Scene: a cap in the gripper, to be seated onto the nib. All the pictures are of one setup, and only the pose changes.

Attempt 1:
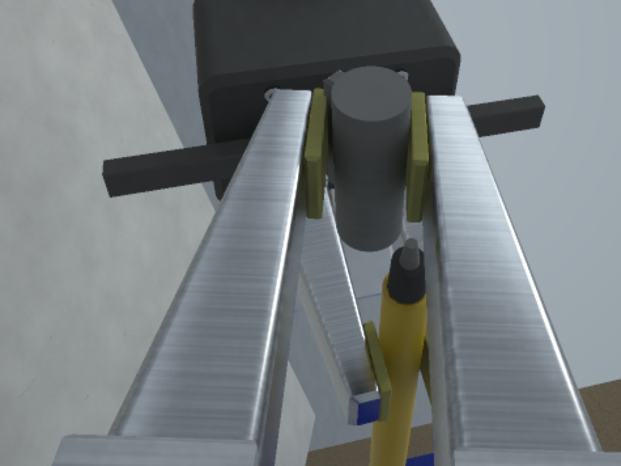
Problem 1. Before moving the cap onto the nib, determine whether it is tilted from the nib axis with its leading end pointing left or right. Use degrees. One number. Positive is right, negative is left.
1

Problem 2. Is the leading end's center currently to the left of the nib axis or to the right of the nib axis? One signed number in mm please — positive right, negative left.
-8

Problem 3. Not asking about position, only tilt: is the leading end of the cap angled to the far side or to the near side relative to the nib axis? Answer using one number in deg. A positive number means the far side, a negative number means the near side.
3

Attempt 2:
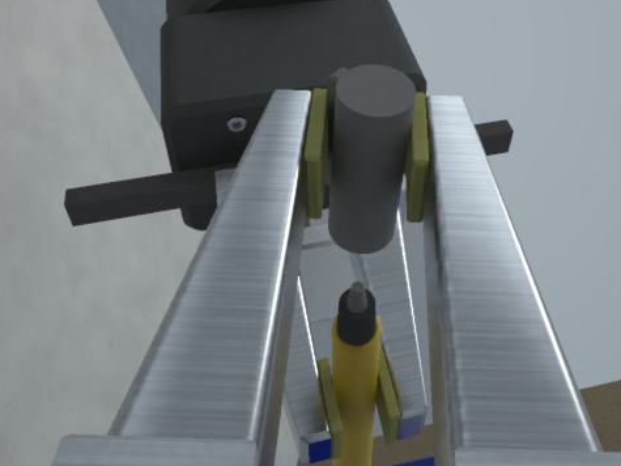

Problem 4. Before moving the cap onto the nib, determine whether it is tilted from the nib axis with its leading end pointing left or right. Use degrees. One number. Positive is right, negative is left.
-3

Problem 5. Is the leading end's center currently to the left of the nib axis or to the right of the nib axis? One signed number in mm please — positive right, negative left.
0

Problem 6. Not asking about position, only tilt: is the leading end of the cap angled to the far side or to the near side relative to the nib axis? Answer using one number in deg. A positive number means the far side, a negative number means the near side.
0

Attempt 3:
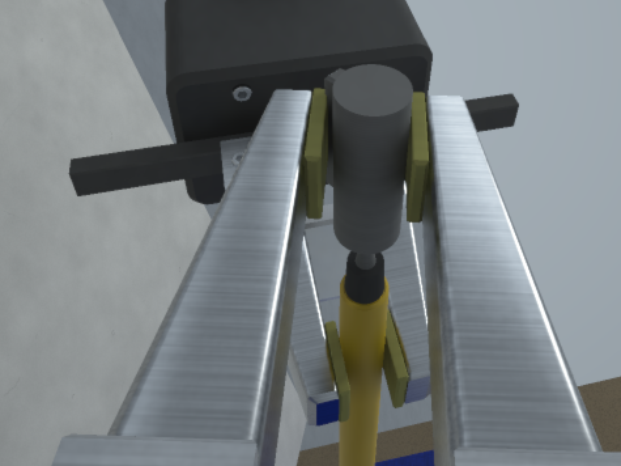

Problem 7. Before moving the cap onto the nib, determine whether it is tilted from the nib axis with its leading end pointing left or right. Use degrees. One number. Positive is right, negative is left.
0

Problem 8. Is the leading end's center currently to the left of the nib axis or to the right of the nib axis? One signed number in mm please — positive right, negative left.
0

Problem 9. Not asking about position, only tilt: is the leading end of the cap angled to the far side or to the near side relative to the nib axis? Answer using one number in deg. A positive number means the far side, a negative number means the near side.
0

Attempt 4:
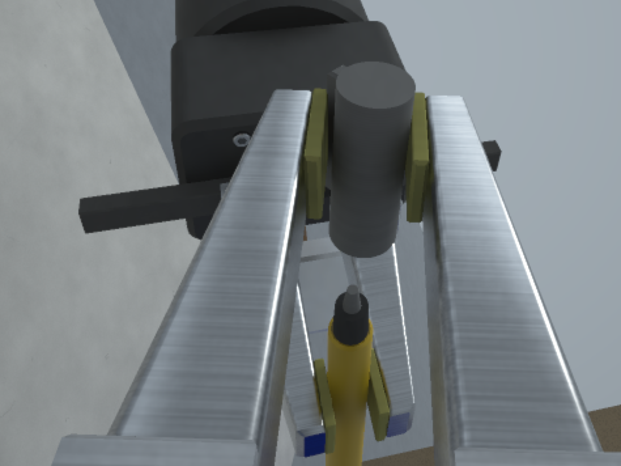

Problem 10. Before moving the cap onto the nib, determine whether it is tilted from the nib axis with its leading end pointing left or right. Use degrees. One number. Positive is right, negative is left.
-1

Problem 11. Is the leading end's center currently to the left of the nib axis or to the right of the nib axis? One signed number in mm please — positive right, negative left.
1

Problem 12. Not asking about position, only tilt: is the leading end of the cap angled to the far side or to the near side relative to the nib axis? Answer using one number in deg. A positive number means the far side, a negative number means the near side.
-2

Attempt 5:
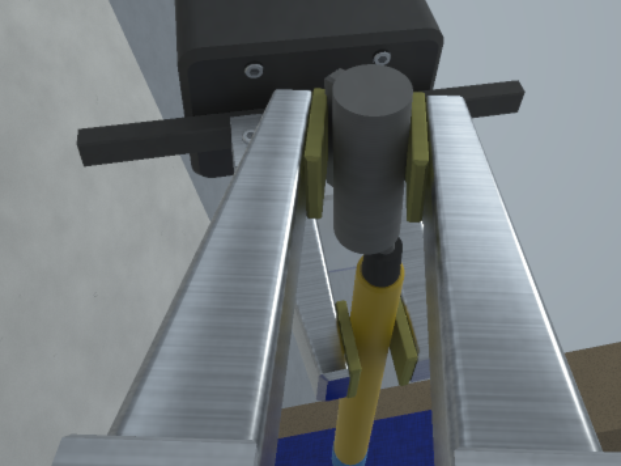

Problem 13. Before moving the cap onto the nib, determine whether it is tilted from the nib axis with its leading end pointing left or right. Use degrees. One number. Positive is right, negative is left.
3

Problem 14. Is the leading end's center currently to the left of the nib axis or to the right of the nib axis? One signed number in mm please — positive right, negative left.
-4

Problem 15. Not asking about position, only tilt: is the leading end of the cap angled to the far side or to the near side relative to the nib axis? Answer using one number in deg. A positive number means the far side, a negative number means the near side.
-2
